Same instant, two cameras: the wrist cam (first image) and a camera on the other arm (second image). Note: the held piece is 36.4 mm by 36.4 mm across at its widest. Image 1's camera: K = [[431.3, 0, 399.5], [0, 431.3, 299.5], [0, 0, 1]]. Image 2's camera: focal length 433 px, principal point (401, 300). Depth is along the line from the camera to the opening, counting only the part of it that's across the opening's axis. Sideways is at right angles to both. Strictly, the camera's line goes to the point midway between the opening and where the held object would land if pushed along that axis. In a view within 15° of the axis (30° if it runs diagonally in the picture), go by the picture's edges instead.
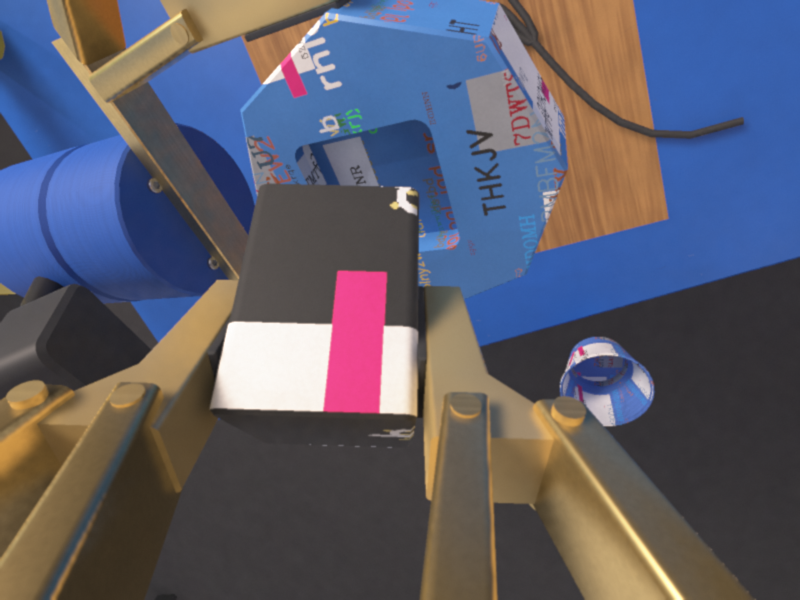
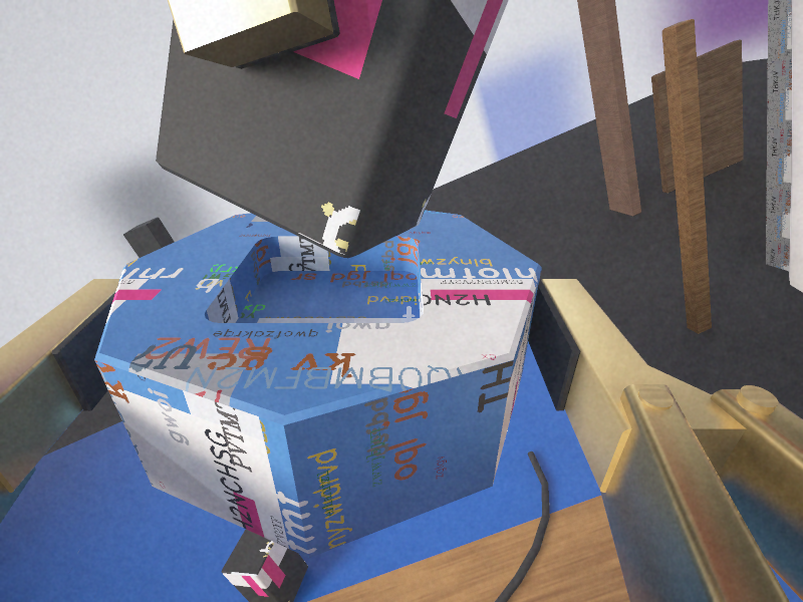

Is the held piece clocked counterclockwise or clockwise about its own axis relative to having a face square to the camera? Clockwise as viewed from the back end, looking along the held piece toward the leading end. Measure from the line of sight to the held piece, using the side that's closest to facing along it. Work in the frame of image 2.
Clockwise

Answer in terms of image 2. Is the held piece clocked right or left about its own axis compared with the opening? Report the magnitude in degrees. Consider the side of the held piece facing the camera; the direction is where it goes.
Left, 21°

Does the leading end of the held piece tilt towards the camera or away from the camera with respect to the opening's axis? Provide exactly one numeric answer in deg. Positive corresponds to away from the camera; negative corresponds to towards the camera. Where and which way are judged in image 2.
-1

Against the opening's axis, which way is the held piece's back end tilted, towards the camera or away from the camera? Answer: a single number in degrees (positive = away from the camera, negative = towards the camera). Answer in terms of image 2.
1

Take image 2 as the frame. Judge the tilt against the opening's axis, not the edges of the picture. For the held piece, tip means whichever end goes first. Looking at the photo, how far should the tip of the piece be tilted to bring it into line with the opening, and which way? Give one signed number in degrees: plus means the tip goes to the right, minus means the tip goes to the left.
21°

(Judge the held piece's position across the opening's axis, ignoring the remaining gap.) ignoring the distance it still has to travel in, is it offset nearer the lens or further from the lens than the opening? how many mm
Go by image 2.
nearer the lens, 3.4 mm

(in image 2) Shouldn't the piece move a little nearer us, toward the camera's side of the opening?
No

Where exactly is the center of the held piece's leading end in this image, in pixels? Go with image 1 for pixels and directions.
(346, 230)

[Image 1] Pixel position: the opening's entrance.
(379, 199)

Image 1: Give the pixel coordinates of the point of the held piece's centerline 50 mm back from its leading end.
(326, 428)

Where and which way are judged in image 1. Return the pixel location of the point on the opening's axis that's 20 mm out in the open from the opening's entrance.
(359, 242)

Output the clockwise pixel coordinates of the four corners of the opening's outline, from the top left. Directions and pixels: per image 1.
(289, 148), (426, 116), (462, 247), (345, 260)

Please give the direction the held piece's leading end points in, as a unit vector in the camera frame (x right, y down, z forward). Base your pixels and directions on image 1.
[0.03, -0.90, 0.44]

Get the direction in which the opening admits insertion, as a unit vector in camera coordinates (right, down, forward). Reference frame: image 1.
[0.23, -0.70, 0.68]

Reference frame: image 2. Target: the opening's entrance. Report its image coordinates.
(327, 271)

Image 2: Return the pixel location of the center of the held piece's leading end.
(306, 200)

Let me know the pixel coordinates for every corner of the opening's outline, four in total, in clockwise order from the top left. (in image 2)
(260, 236), (417, 236), (424, 323), (196, 323)

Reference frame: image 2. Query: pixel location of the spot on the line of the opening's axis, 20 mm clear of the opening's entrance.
(318, 177)

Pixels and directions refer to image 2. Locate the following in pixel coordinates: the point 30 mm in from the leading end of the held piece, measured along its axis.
(355, 22)

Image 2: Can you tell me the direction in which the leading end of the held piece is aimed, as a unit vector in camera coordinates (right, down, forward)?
[-0.35, 0.84, 0.40]

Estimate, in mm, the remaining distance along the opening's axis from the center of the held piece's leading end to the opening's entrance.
16.8 mm

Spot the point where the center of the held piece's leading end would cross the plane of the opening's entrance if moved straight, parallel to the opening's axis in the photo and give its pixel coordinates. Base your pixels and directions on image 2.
(315, 280)

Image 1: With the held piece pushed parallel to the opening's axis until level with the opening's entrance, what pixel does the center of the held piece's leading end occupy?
(364, 196)
